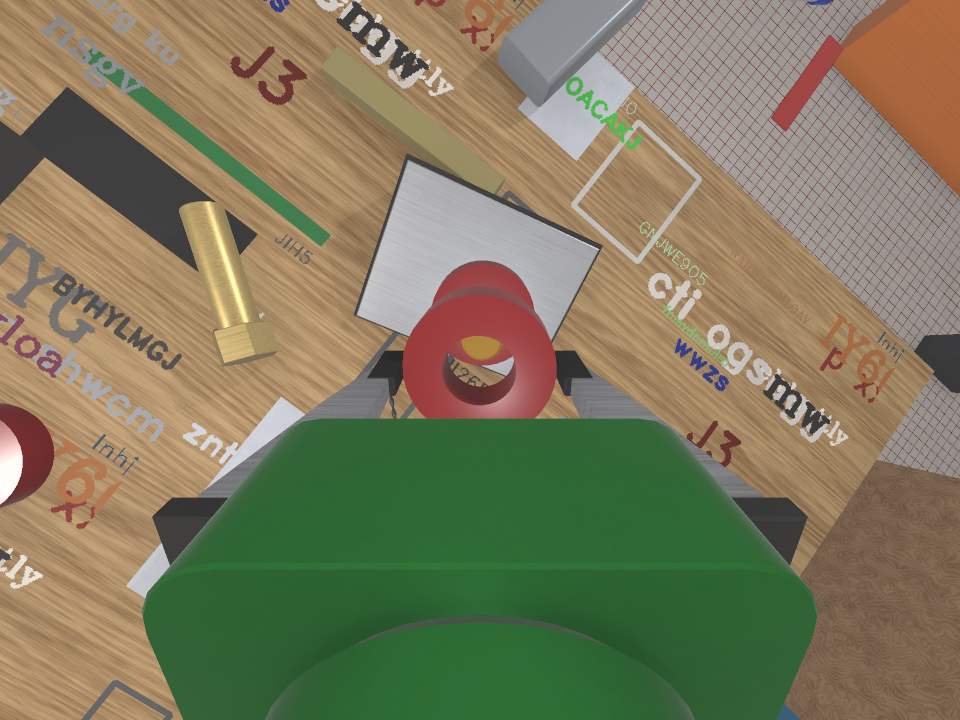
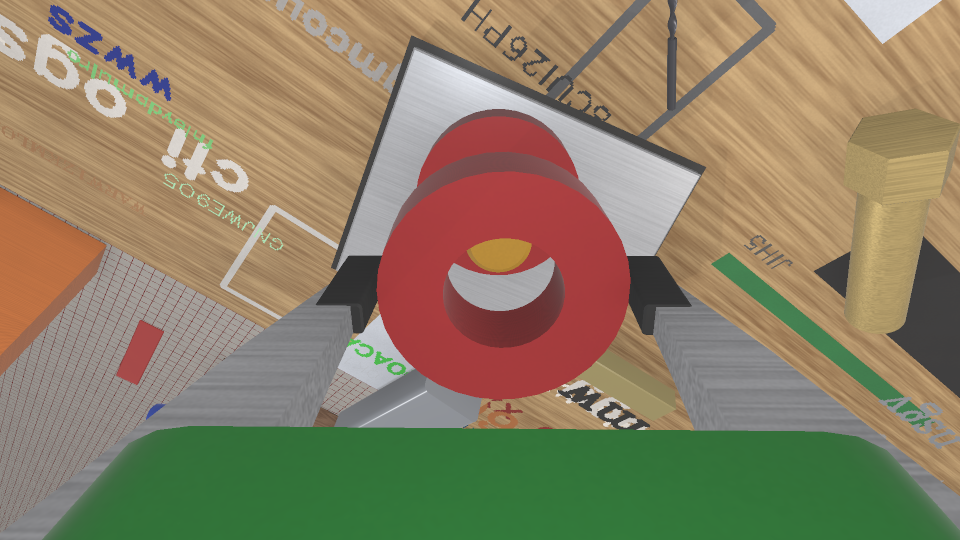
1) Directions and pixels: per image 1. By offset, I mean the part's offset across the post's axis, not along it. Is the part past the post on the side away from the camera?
Yes
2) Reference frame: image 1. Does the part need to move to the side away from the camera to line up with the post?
No
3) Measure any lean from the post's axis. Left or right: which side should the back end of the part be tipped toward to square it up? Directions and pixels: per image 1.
Right
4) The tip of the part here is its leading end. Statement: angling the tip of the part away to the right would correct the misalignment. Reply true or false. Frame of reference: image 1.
false
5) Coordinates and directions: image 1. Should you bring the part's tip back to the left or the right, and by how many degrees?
The left, 2°
